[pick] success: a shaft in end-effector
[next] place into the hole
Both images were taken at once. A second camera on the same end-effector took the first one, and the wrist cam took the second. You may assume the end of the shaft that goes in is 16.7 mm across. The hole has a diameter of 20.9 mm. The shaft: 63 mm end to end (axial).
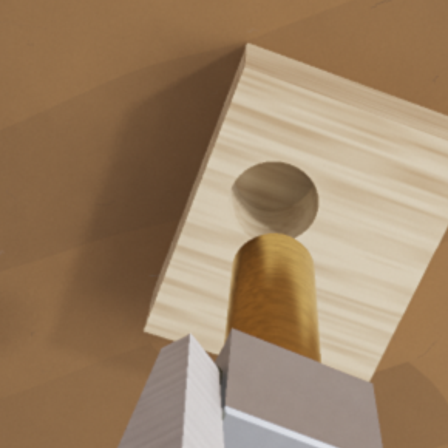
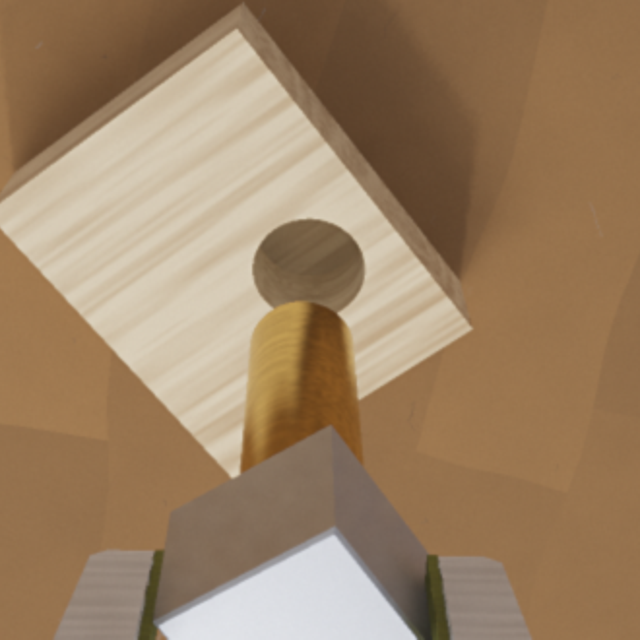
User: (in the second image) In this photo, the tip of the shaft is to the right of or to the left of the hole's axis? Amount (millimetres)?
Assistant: 1.0 mm left
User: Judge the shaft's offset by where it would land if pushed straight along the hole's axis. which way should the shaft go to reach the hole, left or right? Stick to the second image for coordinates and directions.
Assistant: right
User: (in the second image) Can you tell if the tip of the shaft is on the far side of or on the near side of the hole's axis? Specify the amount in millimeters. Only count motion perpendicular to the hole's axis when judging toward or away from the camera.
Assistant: 0.5 mm to the near side
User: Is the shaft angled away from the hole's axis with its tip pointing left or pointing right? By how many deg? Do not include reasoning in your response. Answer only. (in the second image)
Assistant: 1 deg left
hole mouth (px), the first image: (273, 202)
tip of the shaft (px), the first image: (273, 270)
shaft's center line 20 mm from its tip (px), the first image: (272, 325)
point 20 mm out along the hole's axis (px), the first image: (273, 244)
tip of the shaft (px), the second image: (301, 347)
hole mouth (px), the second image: (308, 270)
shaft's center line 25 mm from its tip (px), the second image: (301, 440)
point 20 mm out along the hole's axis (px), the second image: (308, 324)
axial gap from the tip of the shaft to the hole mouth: 28.6 mm
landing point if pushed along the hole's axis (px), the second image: (303, 267)
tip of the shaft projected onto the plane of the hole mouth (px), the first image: (274, 207)
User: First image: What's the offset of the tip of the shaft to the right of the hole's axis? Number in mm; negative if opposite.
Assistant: 0.1
